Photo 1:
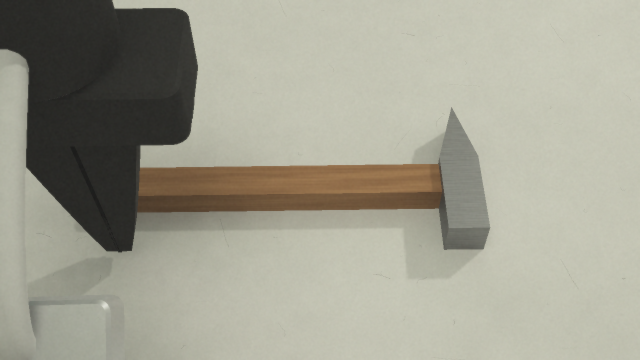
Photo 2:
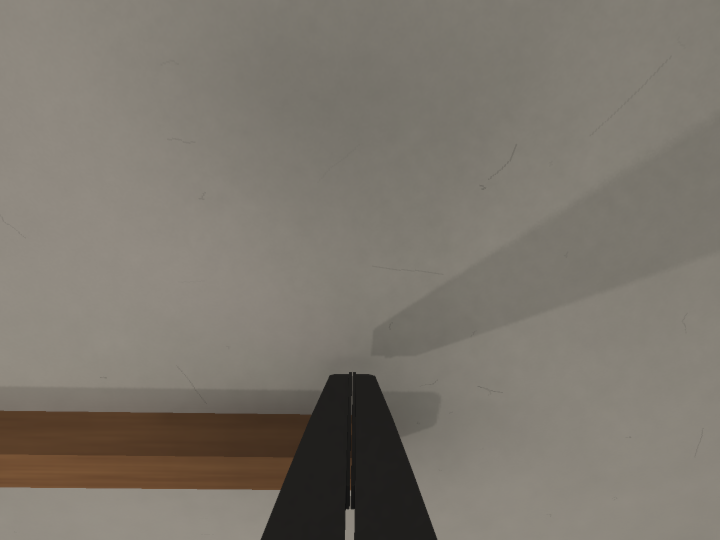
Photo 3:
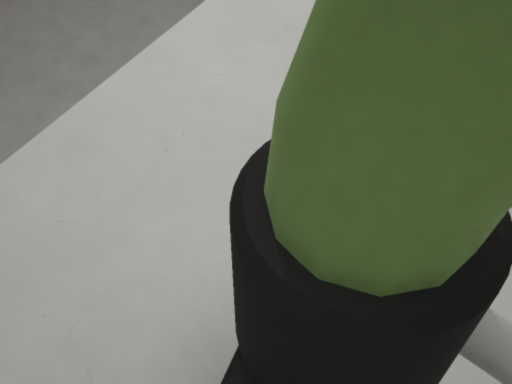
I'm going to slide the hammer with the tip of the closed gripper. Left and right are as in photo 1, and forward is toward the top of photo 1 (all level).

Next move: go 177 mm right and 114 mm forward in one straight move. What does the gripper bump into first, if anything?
The hammer
